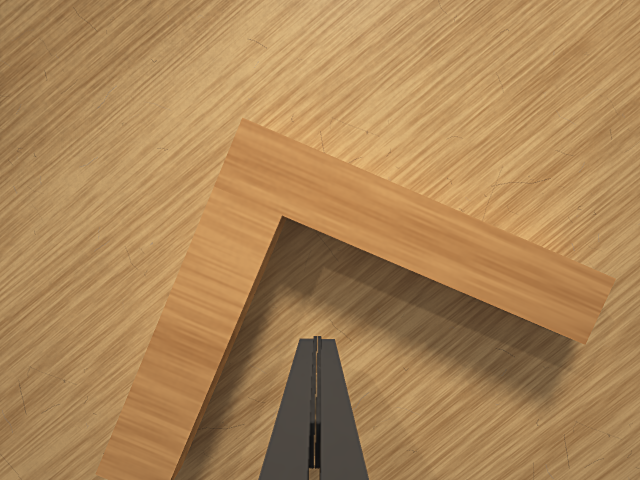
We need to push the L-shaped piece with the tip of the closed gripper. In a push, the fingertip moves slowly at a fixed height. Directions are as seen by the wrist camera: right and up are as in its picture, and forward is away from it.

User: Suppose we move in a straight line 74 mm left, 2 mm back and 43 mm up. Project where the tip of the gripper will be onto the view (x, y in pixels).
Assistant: (112, 238)

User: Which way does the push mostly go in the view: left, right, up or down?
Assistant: left

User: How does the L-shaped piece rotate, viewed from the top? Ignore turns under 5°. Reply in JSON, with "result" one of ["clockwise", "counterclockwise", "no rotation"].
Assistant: {"result": "clockwise"}
